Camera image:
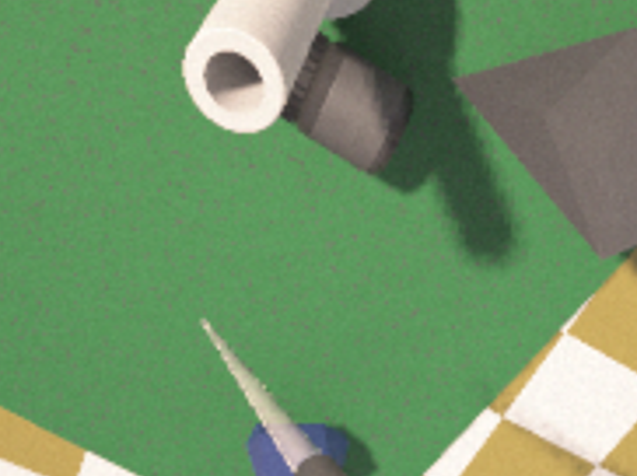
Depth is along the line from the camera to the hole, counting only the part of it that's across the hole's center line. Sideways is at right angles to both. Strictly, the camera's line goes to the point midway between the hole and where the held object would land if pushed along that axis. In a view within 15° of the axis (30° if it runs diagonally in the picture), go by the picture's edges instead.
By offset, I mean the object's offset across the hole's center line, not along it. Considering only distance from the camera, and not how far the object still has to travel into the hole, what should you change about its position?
Move it closer to the camera
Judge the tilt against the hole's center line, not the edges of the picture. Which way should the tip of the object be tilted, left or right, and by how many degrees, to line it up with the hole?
Right, 23.2 degrees
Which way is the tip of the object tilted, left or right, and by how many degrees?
Left, 23.2 degrees
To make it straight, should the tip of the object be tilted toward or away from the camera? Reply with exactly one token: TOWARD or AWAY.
TOWARD
